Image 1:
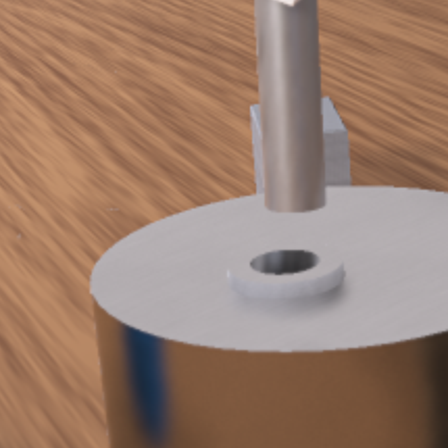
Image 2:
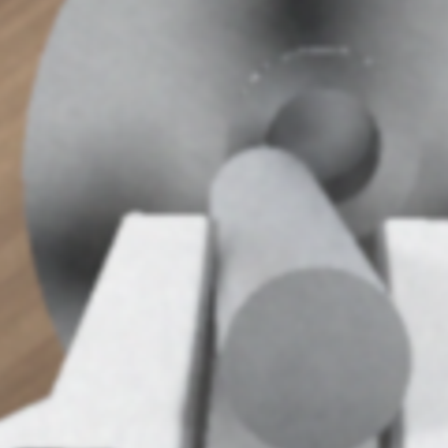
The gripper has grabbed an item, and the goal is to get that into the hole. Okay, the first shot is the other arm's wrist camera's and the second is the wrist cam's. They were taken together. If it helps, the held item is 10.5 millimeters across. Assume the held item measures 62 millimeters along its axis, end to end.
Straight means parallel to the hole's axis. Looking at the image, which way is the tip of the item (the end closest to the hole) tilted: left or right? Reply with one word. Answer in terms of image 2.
left
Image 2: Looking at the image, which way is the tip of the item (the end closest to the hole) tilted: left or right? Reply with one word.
left
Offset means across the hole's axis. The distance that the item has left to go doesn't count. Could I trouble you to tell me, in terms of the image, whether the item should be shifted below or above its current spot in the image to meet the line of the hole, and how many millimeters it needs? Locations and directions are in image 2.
Above, 4.0 mm
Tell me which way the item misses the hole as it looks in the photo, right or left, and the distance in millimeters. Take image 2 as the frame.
Left, 6.0 millimeters
